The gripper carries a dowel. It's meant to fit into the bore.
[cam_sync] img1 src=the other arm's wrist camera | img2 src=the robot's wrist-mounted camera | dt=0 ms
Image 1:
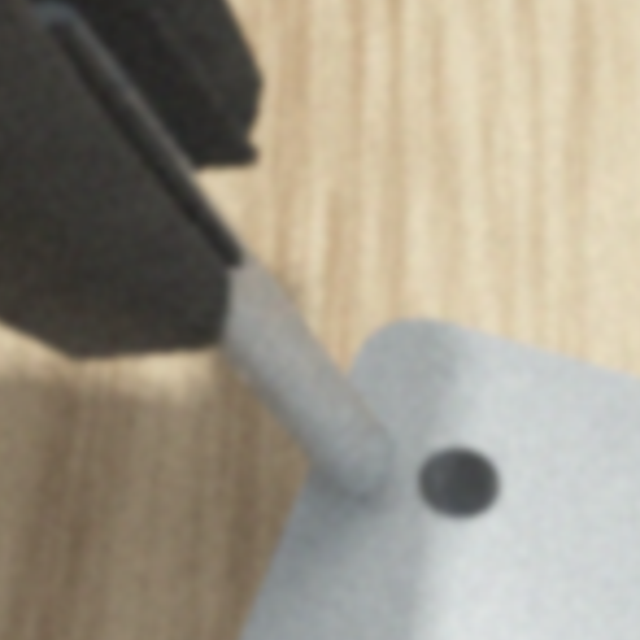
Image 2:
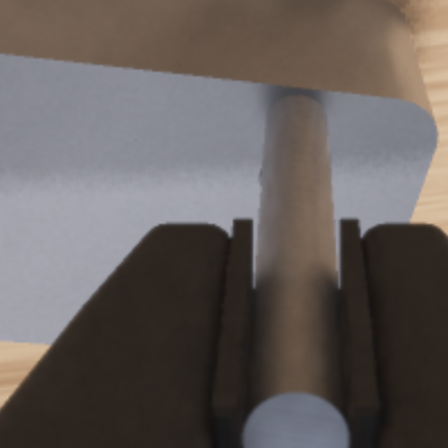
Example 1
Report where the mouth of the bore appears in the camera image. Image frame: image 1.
(459,482)
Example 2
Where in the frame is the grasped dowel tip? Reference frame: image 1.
(359,459)
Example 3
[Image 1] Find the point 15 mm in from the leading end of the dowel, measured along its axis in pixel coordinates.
(298,382)
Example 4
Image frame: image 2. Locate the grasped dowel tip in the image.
(296,124)
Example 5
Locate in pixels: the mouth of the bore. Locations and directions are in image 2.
(290,176)
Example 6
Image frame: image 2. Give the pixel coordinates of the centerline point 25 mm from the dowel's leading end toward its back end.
(296,210)
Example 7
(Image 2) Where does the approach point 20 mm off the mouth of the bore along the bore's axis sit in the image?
(308,303)
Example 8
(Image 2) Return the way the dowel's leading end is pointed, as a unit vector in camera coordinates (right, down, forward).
[0.00, -0.26, 0.97]
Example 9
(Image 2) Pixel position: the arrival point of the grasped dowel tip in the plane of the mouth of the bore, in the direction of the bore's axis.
(295,116)
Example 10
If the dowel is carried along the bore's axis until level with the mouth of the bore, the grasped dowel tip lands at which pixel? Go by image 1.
(359,467)
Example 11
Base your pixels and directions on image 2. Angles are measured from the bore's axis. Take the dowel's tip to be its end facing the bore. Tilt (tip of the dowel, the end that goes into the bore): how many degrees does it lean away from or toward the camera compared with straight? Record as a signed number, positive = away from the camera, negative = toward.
21°
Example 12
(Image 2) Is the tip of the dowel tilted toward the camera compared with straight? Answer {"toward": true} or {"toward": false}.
{"toward": false}
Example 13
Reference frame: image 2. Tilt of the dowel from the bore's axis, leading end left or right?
Right
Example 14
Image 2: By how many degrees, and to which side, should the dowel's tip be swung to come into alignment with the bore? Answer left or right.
3 degrees, left
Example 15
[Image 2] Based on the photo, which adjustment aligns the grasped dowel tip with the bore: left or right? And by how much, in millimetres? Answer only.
1.6 mm left
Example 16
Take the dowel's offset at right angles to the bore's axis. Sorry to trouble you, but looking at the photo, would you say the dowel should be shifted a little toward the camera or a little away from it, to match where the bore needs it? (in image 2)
away
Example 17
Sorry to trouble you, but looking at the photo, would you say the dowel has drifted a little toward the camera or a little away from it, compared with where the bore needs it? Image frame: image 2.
toward
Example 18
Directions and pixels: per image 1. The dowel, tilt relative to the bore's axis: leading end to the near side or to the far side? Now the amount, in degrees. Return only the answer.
5° to the far side
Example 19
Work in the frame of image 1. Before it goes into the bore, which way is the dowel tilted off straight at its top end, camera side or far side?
Camera side
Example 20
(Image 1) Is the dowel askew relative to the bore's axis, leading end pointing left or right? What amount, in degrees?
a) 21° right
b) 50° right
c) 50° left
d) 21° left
a
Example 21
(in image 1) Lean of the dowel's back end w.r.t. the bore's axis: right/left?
Left
